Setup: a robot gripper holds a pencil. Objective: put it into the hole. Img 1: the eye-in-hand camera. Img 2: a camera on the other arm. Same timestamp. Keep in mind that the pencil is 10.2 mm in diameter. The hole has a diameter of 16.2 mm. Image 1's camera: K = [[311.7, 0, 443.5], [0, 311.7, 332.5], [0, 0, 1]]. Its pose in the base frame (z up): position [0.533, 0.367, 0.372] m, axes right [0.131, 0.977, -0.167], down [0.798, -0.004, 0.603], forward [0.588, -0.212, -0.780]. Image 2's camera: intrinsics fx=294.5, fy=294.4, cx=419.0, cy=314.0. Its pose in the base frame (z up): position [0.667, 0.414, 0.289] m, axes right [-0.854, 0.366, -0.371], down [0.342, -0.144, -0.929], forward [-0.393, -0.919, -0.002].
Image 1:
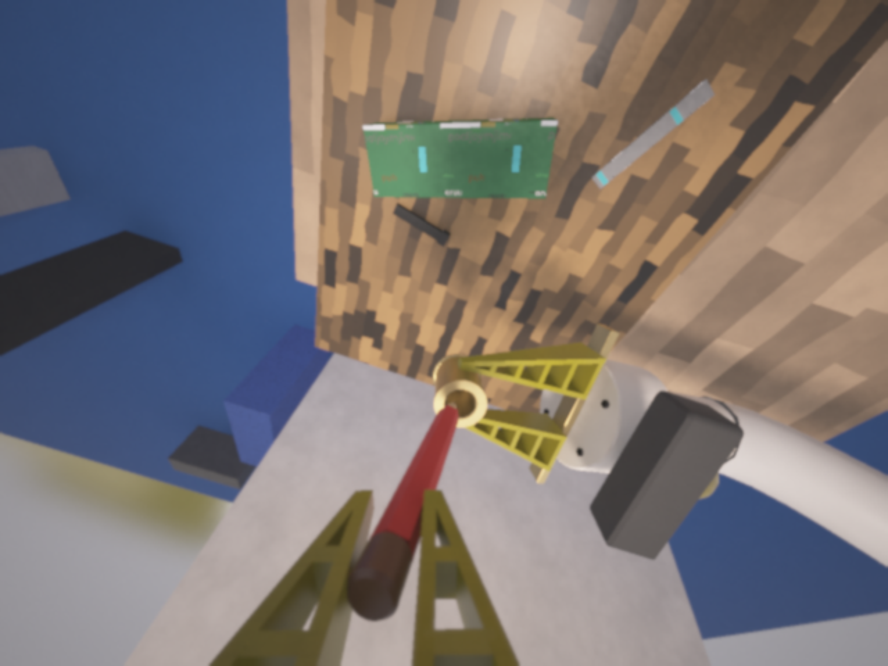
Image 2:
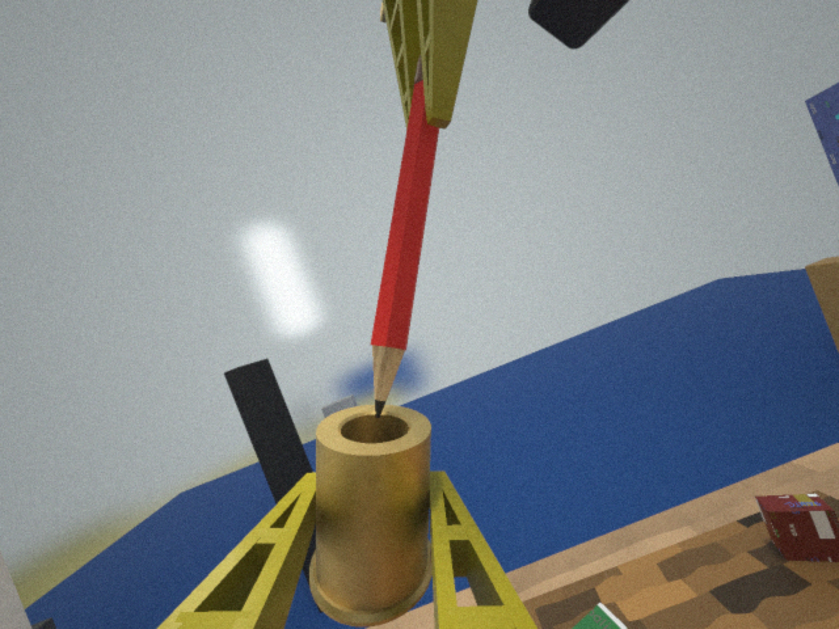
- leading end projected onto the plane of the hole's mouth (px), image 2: (377, 418)
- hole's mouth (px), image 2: (375, 425)
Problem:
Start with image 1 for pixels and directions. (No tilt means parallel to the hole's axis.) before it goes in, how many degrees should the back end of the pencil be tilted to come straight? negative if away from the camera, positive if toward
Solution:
-12°
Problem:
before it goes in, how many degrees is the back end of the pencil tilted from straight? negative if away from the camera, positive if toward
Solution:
+12°
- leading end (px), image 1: (454, 402)
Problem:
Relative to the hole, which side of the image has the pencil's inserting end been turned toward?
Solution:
Right
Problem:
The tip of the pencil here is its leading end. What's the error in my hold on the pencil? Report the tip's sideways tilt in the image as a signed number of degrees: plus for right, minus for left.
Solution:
9°
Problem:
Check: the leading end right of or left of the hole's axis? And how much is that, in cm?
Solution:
left, 0.33 cm
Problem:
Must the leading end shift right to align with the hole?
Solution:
yes
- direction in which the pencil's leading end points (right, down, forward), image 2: [-0.14, 0.98, -0.16]
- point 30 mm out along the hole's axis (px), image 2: (377, 300)
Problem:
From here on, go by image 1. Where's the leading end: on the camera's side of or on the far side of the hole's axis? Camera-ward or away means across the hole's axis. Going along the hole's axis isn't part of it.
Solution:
camera's side
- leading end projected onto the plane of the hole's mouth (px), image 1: (454, 402)
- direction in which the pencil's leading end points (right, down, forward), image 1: [0.17, -0.10, 0.98]
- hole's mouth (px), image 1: (460, 404)
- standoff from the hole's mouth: 0.03 cm
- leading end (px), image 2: (377, 417)
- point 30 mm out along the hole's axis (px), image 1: (465, 440)
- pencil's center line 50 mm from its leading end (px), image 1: (434, 448)
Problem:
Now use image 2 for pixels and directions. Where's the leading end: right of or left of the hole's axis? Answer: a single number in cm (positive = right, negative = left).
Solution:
+0.05
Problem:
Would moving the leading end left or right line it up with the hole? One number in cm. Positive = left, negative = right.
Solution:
+0.05
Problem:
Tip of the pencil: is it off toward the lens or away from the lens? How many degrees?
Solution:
Toward the lens, 12°
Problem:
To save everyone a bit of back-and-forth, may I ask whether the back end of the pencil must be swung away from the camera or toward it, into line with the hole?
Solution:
Toward
